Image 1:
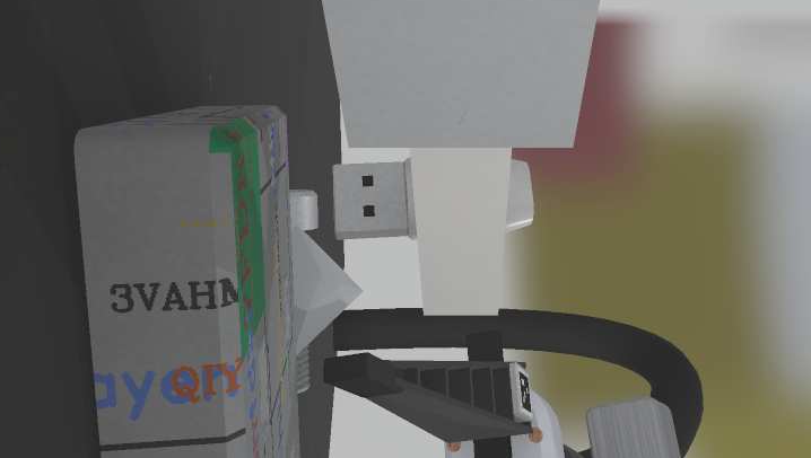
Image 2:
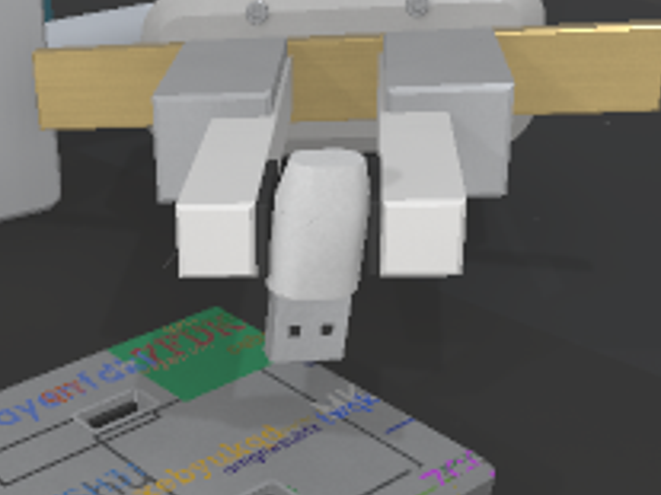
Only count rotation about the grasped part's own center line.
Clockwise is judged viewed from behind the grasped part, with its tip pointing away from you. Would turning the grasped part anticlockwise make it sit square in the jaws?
no
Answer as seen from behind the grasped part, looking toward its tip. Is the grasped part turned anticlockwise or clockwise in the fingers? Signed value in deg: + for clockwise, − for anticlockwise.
-18
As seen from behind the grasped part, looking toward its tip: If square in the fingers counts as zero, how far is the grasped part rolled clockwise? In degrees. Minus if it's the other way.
-18
